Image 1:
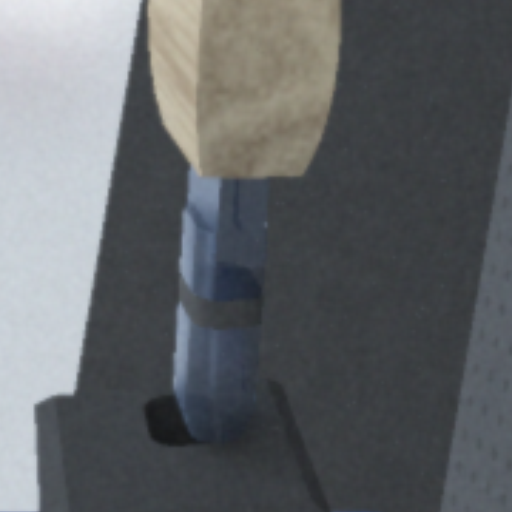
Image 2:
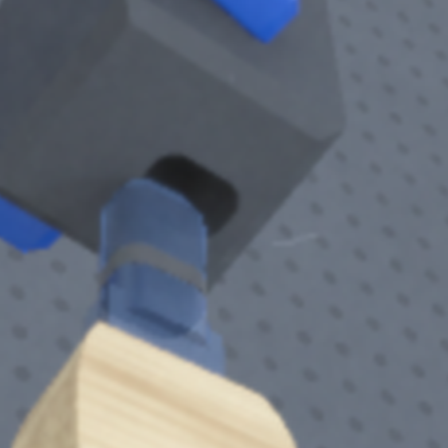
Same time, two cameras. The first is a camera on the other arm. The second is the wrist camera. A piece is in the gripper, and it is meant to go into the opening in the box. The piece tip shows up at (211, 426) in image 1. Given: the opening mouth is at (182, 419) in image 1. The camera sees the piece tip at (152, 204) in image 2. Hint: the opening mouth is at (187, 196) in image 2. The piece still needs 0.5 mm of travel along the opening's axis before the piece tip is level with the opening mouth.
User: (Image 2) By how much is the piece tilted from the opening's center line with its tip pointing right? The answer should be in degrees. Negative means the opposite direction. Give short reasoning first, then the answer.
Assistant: Tip at (152, 204)
30 mm back along its center line: (153, 396)
If it were straight, that would be at (153, 370)
The difference has a component of 0.5 px left
At about 10.91 px/mm, that's 0.5 / 10.91 = 0.0 mm
Its rear end leans asin(0.0 / 30) = 0° that way
=> 0
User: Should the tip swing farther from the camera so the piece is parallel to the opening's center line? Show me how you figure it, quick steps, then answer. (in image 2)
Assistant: If it were straight, the piece would be seen about 30° from end-on
It's seen about 36° from end-on
Its rear end leans 36 - 30 = 6° farther from the camera, so its tip points closer to the camera
=> Yes
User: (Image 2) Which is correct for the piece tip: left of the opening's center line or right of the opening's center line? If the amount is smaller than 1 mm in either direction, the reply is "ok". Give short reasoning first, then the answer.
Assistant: Tip at (152, 204), opening at (187, 196)
Gap along the axis ≈ 0.5 mm
Pushed straight in, it lands at (151, 202)
Its miss has a component of 36.0 px left
Scale that way ≈ 9.69 px/mm
Offset = 36.0 / 9.69 = 3.7 mm
=> Left
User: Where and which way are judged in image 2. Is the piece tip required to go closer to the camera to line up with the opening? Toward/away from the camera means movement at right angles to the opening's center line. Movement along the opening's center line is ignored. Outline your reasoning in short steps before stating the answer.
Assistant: Image 2: tip at (152, 204), opening at (187, 196)
Image 1: tip at (211, 426), opening at (182, 419)
Let g be the gap along the axis, d the offset away from image 2's camera, and s the offset to the right in image 2
s ≈ -3.7 mm
In image 2 it looks 0.7 mm out along the axis: 0.5 g + 0.87 d + 0.01 s = 0.7
In image 1 it looks -0.7 mm out along the axis: 0.86 g + 0.35 d + 0.36 s = -0.7
Solving: g = 0.5 mm, d = 0.6 mm
=> Yes
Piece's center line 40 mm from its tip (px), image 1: (236, 49)
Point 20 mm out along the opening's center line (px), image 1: (179, 243)
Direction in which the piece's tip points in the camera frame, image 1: [-0.06, 0.97, 0.23]
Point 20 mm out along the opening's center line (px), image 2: (191, 301)
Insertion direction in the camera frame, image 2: [0.00, -0.44, 0.90]
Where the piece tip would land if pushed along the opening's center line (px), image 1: (211, 430)
